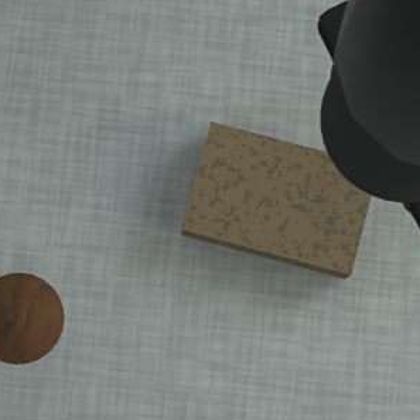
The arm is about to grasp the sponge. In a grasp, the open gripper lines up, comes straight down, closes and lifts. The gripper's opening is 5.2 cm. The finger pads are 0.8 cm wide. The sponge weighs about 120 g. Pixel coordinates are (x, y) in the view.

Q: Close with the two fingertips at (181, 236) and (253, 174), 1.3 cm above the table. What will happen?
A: A finger hits the sponge on the way in.
